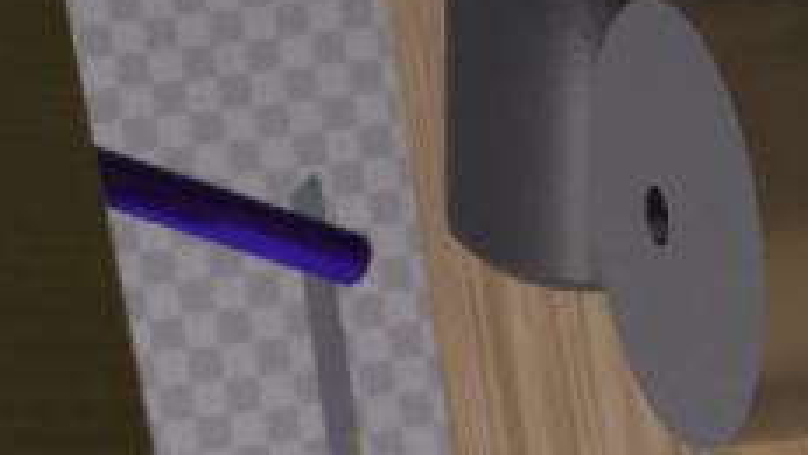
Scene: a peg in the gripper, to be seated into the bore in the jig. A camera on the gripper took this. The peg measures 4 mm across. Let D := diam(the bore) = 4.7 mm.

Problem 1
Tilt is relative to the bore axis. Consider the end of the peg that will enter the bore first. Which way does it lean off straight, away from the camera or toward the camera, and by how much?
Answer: Away from the camera, 8°
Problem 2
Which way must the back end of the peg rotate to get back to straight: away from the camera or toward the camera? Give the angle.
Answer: Away from the camera, 8°
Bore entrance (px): [656, 215]
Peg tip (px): [363, 262]
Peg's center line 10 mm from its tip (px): [238, 221]
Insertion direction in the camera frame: [0.99, -0.11, 0.06]
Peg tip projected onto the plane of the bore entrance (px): [665, 228]
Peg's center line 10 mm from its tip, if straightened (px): [229, 278]
